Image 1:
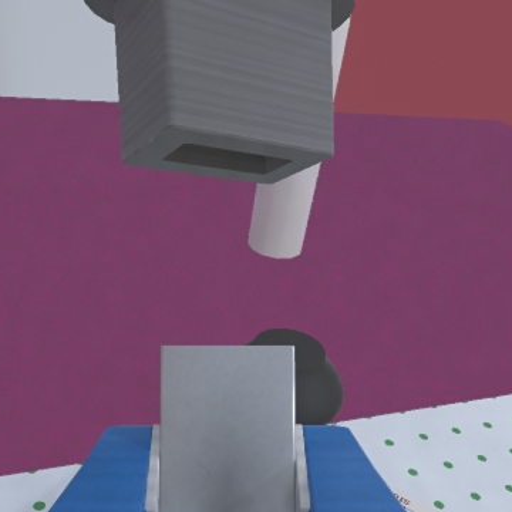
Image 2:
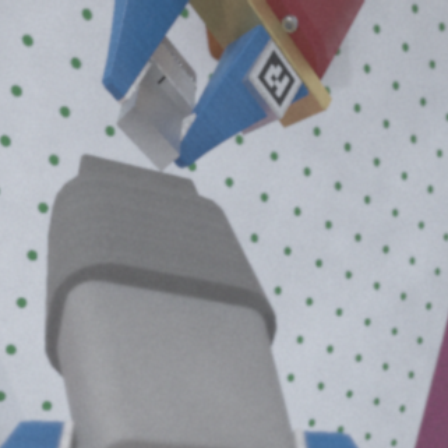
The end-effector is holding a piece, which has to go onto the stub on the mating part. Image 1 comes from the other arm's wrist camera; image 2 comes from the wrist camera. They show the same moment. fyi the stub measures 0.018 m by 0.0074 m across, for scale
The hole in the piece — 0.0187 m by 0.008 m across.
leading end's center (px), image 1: (228, 160)
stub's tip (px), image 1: (227, 351)
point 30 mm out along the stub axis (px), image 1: (228, 149)
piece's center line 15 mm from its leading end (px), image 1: (224, 54)
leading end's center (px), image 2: (131, 200)
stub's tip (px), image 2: (148, 140)
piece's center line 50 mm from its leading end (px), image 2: (155, 306)
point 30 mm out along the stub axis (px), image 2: (139, 193)
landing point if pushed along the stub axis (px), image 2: (141, 146)
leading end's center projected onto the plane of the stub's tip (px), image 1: (227, 356)
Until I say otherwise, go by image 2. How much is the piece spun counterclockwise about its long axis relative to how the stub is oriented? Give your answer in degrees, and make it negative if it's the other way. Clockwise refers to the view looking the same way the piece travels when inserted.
31
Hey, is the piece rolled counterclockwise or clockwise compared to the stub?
counterclockwise
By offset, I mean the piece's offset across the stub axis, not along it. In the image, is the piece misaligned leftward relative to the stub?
Yes
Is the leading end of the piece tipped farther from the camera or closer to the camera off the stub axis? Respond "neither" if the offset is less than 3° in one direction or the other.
farther
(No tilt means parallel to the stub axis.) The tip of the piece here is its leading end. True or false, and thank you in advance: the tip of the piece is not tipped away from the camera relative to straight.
False
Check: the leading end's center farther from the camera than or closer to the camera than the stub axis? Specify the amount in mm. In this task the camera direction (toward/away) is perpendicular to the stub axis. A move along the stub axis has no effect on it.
farther, 2 mm
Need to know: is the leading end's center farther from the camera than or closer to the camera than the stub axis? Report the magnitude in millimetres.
farther, 2 mm
